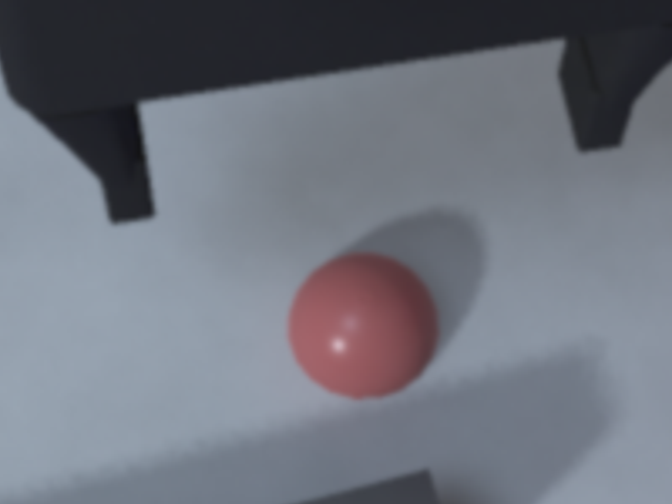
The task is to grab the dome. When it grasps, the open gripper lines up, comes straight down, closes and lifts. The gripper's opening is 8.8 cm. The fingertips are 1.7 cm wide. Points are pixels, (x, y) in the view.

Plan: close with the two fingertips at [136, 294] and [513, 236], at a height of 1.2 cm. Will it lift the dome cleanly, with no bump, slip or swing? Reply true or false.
false
